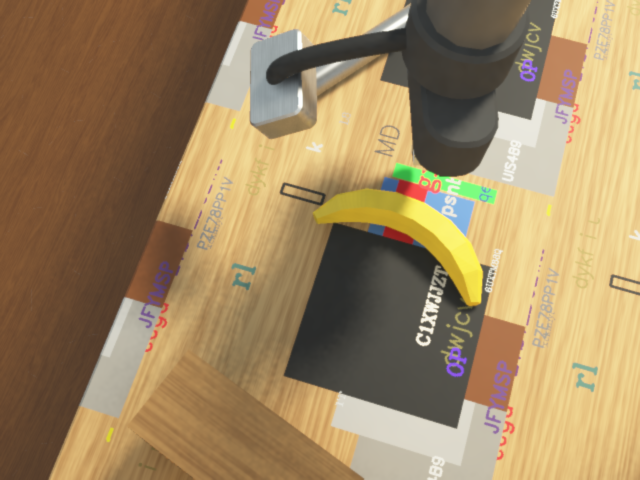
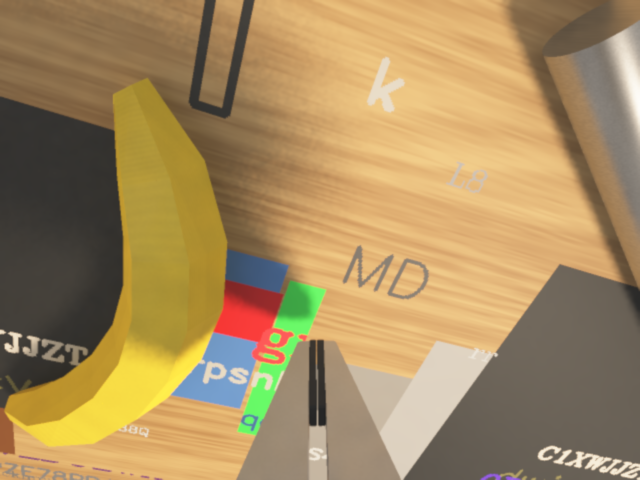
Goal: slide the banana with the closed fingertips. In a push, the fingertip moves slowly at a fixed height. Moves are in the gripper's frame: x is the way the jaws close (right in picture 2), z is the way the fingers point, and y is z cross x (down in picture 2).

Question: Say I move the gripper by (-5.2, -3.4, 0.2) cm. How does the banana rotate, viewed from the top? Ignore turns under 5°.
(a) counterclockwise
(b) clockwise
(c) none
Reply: a

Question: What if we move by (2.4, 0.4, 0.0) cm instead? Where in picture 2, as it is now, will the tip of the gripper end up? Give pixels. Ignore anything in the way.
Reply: (386, 355)
